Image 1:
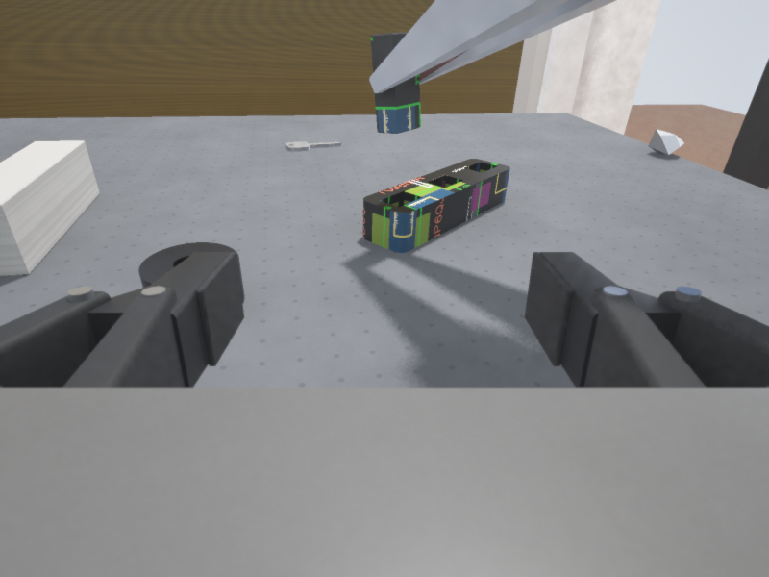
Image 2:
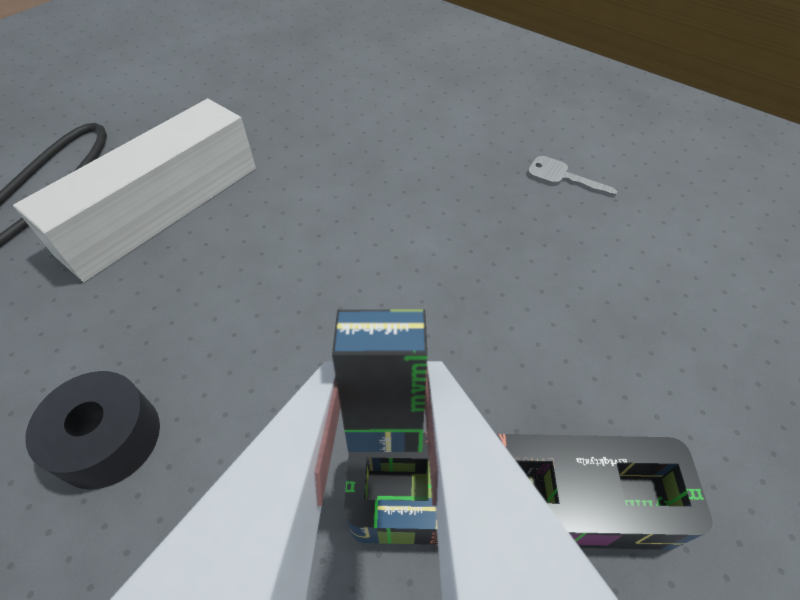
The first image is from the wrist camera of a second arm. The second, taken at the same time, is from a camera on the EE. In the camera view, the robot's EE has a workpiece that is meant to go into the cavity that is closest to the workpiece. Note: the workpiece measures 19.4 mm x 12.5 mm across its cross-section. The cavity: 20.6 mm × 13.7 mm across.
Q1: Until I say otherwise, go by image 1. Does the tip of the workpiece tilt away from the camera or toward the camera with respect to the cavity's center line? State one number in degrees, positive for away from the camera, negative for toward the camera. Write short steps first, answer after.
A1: If it were straight, the workpiece would be seen about 77° from end-on
It's seen about 82° from end-on
Its back end leans 82 - 77 = 5° away from the camera, so its tip points toward the camera
Answer: -5
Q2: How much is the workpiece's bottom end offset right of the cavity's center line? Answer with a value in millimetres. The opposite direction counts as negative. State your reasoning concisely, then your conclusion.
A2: Tip at (399, 130), cavity at (401, 198)
Gap along the axis ≈ 36.2 mm
Pushed straight in, it lands at (396, 199)
Its miss has a component of 5.1 px left
Scale that way ≈ 1.86 px/mm
Offset = 5.1 / 1.86 = 2.7 mm
Answer: -2.7
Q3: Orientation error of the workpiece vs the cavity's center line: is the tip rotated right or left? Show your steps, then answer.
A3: Tip at (399, 130)
30 mm back along its center line: (396, 63)
If it were straight, that would be at (402, 63)
The difference has a component of 6.3 px left
At about 2.14 px/mm, that's 6.3 / 2.14 = 2.9 mm
Its back end leans asin(2.9 / 30) = 6° that way, so its tip points right
Answer: Right
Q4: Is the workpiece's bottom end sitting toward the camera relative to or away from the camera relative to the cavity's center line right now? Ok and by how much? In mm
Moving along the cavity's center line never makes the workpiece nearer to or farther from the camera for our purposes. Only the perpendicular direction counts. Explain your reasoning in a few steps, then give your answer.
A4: Image 1: tip at (399, 130), cavity at (401, 198)
Image 2: tip at (385, 431), cavity at (396, 478)
Let g be the gap along the axis, d the offset away from image 1's camera, and s the offset to the right in image 1
s ≈ -2.7 mm
In image 1 it looks 33.5 mm out along the axis: 0.94 g + 0.35 d = 33.5
In image 2 it looks -2.8 mm across the axis (right is positive): 0.81 d + 0.58 s = -2.8
Solving: g = 36.2 mm, d = -1.5 mm
Answer: Toward, 1.5 mm
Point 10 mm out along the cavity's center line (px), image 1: (402, 180)
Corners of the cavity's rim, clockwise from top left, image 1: (379, 200), (403, 191), (423, 197), (399, 207)
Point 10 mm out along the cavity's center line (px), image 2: (396, 468)
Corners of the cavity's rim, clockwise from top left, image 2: (366, 457), (428, 458), (428, 501), (364, 499)
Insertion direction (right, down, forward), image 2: [0.00, 0.60, 0.80]
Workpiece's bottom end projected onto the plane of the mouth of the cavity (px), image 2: (388, 474)
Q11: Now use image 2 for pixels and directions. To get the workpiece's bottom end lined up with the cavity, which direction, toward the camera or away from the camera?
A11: Toward
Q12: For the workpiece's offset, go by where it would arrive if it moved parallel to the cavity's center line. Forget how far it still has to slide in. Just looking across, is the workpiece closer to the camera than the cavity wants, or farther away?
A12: farther away
